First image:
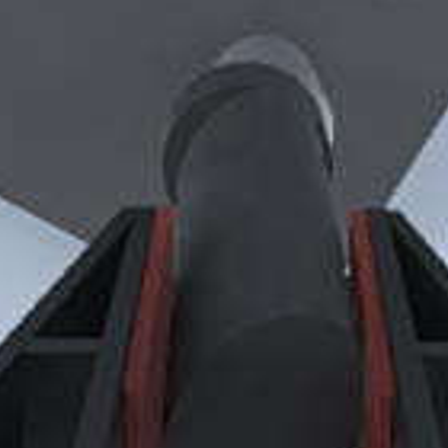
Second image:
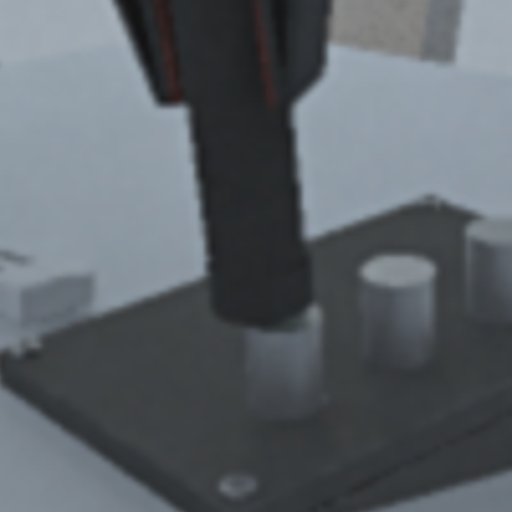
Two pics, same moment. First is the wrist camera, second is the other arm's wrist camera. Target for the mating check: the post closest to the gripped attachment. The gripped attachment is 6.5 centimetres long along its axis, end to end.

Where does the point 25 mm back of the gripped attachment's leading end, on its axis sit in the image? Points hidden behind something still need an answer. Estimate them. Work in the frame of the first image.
[251, 220]
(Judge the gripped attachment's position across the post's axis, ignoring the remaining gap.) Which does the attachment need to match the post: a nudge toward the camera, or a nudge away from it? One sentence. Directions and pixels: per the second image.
It needs a nudge toward the camera.
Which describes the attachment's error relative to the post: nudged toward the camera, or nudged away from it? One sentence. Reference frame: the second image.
It's nudged away from the camera.
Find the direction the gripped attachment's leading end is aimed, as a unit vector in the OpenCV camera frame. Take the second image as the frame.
[0.09, 0.84, 0.54]
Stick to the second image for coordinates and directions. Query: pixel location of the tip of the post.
[282, 316]
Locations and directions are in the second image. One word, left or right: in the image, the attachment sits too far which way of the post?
left
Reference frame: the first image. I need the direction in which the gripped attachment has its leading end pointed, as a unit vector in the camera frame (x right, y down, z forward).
[-0.04, -0.21, 0.98]
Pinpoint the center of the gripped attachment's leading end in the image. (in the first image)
[245, 138]
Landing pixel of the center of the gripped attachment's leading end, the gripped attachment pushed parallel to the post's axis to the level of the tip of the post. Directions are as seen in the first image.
[244, 132]
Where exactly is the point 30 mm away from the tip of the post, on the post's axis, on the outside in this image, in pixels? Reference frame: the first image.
[299, 219]
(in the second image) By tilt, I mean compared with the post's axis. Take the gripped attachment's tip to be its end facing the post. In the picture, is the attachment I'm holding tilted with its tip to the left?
No
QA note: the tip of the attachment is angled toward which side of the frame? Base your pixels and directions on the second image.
Right
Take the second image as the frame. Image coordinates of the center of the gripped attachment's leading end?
[262, 303]
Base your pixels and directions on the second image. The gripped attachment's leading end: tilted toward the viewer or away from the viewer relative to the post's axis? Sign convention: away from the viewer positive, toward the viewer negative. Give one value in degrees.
+1
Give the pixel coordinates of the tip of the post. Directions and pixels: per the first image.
[274, 130]
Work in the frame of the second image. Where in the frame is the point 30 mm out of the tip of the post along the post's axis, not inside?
[275, 170]
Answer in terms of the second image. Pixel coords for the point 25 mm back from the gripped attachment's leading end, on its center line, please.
[249, 183]
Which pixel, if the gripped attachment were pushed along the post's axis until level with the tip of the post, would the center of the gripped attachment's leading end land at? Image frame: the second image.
[263, 314]
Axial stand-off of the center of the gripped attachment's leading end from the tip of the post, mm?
2.4 mm
